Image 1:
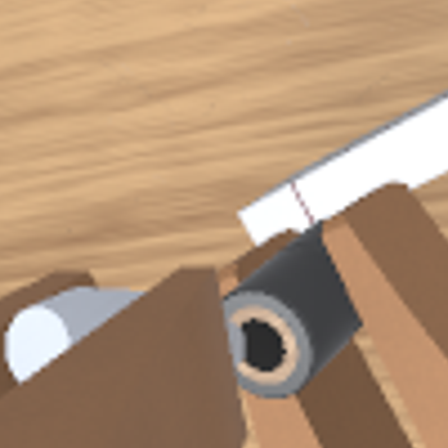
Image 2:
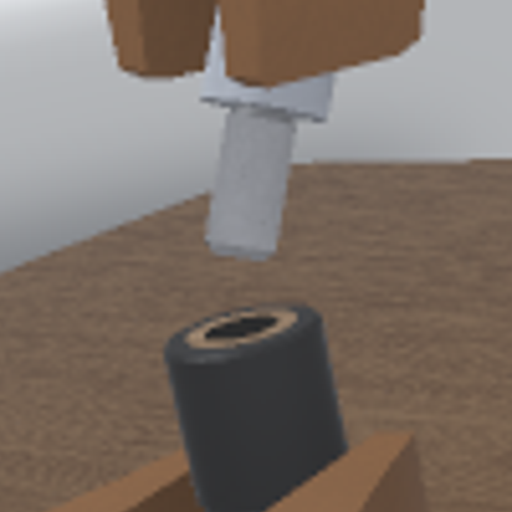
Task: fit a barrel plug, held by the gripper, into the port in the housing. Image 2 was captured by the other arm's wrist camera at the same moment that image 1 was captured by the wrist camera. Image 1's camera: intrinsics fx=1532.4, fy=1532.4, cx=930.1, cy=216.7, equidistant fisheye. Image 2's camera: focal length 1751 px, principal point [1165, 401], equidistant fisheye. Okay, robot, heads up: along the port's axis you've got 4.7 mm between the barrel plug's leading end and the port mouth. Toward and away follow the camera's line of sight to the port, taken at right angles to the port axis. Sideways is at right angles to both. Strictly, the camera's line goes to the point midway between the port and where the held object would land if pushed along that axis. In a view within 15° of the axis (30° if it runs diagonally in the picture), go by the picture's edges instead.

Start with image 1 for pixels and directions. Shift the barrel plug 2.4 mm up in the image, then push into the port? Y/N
No. That move goes the wrong way. Swing the barrel plug's rear end 17° down in the image and 16° farther from the camera, pivoting on its leading end. Shift the barrel plug 2.4 mm down in the image. Then guide it straight in.
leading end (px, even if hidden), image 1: [224, 345]
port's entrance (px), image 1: [260, 345]
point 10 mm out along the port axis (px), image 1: [216, 386]
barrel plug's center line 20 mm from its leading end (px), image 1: [124, 346]
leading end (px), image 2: [238, 257]
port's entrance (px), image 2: [241, 328]
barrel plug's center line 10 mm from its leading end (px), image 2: [261, 123]
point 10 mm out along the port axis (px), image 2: [216, 195]
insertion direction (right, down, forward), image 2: [0.04, 0.93, 0.36]
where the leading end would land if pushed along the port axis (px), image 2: [250, 318]
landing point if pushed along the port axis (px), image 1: [245, 327]
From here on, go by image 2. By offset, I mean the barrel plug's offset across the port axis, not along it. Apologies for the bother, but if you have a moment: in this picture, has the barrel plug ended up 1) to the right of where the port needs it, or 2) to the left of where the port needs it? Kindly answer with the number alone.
1
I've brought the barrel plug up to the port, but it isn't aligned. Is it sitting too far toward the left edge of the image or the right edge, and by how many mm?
The right edge, 0.8 mm
